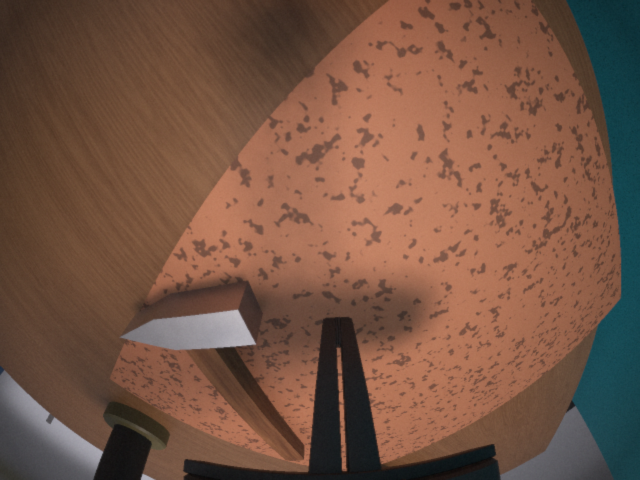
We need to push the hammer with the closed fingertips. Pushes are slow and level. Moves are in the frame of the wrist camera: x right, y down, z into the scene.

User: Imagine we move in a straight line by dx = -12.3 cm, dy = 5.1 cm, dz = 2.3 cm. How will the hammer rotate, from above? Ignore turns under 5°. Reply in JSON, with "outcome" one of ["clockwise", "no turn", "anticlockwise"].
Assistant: {"outcome": "clockwise"}

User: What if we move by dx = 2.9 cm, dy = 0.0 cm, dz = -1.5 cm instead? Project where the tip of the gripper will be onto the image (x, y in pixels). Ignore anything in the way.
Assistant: (400, 327)

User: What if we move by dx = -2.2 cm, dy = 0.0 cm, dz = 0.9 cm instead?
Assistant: (294, 314)

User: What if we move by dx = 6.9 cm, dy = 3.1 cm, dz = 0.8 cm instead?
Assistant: (449, 358)
